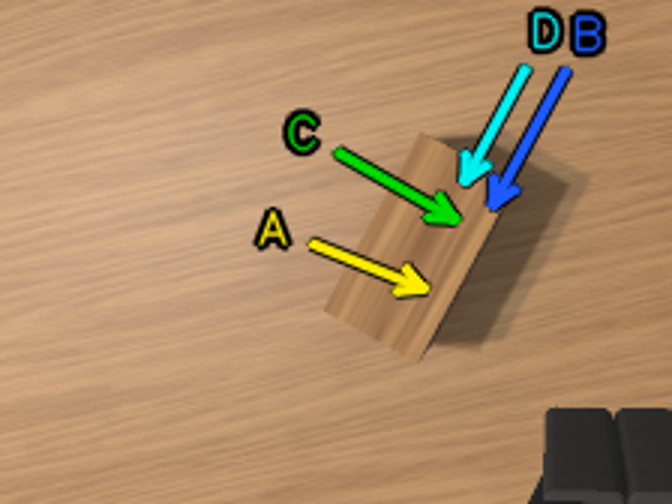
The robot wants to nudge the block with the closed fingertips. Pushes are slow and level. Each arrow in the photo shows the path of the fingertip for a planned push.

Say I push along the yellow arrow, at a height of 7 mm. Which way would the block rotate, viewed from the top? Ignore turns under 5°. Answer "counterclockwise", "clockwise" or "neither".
counterclockwise

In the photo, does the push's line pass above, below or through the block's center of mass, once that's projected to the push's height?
Below it

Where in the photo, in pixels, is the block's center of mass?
(426, 244)

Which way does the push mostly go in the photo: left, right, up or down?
right

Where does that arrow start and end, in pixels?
From (313, 244) to (423, 289)
